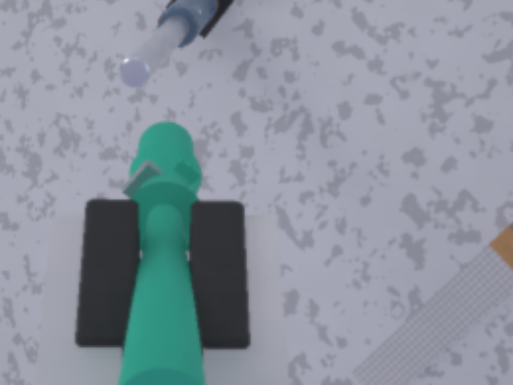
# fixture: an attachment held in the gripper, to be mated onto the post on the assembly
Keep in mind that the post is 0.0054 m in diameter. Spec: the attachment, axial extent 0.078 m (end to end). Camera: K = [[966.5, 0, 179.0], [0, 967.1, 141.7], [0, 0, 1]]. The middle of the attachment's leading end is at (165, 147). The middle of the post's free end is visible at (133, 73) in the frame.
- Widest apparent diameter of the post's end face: 32 px
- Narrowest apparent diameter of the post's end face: 30 px
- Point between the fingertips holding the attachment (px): (164, 231)
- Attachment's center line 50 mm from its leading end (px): (163, 276)
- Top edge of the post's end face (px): (133, 57)
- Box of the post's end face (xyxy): [118, 57, 149, 88]
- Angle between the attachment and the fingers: 33°
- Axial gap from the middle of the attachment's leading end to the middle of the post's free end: 3.3 mm
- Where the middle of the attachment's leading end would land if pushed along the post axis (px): (169, 142)
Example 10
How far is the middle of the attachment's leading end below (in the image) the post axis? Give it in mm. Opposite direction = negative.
12.0
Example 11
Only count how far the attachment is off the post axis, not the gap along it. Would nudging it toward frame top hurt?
No
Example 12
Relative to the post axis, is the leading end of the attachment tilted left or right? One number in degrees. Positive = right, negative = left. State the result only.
-9
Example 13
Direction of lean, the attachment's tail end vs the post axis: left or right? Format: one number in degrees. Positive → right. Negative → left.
9
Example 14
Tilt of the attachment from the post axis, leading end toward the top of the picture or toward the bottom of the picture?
Up
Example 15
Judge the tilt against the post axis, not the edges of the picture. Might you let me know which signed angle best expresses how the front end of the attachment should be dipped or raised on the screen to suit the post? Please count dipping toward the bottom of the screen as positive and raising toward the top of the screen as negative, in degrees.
+2°
